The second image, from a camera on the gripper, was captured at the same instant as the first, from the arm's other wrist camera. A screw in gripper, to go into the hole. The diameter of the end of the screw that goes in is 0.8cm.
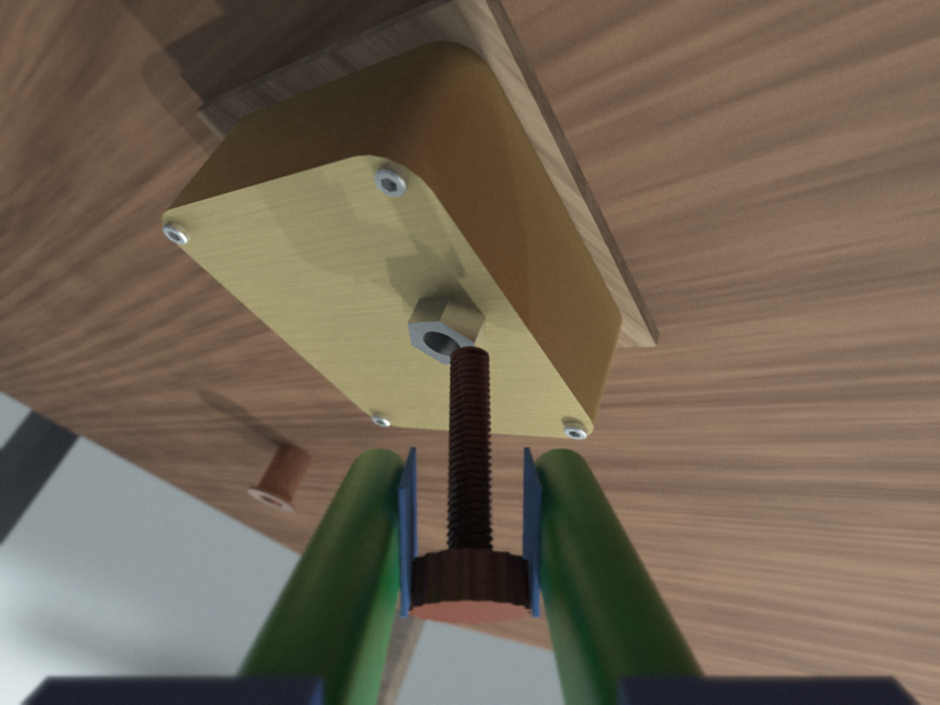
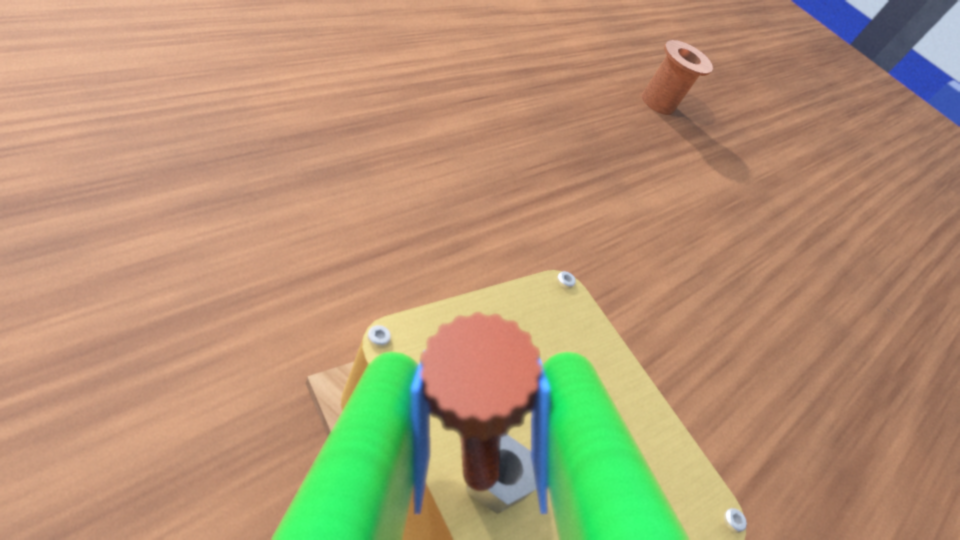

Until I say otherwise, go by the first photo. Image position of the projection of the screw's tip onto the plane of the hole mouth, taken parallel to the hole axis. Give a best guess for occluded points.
(474, 344)
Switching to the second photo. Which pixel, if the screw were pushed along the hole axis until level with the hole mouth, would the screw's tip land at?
(476, 478)
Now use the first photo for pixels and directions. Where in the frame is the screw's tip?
(469, 356)
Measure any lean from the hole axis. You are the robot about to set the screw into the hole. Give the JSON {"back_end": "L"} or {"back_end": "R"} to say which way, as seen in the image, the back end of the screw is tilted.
{"back_end": "R"}
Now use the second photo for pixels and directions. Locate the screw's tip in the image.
(480, 473)
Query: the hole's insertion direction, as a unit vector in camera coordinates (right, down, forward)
[-0.33, 0.62, 0.71]
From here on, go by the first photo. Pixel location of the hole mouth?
(441, 344)
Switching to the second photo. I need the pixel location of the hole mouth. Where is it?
(506, 467)
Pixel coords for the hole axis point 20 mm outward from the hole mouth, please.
(542, 430)
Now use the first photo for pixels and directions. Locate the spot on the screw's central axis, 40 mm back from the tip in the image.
(469, 564)
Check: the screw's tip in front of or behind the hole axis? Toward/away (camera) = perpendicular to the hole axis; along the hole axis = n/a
in front
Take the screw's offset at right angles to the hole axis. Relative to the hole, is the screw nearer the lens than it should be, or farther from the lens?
Nearer
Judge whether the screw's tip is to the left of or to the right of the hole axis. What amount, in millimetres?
right, 6.1 mm
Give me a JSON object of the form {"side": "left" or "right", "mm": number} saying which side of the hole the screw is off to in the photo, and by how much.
{"side": "right", "mm": 6.1}
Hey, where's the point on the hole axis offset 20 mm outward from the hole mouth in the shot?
(404, 428)
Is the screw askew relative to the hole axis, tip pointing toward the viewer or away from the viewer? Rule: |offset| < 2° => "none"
away
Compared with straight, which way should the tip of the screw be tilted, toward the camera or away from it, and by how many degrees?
Toward the camera, 5.6°
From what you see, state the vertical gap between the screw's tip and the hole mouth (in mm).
2.8 mm
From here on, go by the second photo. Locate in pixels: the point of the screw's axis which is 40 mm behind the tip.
(480, 385)
